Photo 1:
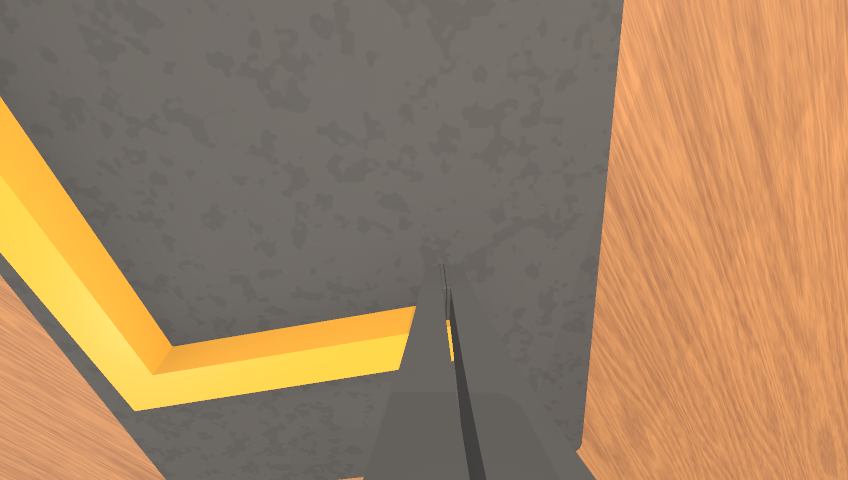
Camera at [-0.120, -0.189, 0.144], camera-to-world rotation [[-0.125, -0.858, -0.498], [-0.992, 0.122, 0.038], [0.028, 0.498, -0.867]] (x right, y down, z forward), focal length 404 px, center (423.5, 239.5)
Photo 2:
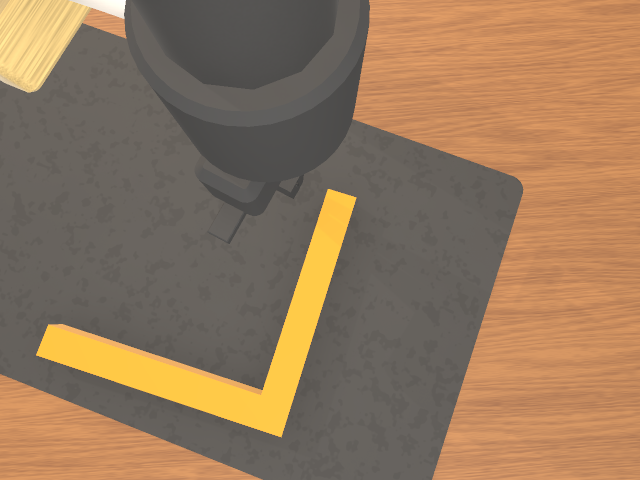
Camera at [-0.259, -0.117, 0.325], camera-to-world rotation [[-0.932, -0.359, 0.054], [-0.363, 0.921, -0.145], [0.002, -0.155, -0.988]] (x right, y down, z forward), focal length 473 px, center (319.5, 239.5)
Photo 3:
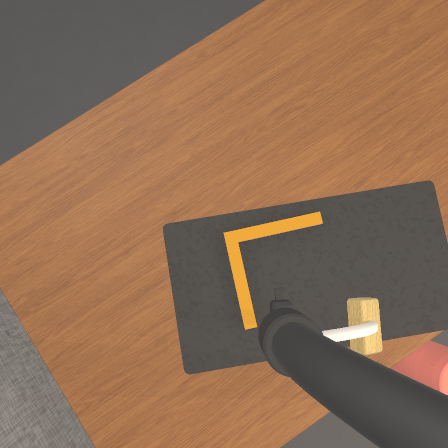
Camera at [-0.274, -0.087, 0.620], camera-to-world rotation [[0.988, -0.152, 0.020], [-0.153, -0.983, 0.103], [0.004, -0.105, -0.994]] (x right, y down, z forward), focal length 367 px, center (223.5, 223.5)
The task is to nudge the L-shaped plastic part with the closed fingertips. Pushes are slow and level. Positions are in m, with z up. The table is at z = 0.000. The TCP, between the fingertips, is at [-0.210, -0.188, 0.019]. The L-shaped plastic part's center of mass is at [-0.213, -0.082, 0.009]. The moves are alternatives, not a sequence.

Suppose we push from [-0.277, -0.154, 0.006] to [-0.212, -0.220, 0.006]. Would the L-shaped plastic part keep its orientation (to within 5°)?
No

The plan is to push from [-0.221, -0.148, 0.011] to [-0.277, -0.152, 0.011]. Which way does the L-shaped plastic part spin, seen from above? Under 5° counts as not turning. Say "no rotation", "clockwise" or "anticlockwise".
clockwise

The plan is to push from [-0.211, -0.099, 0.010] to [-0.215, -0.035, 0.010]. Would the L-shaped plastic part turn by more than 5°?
No.
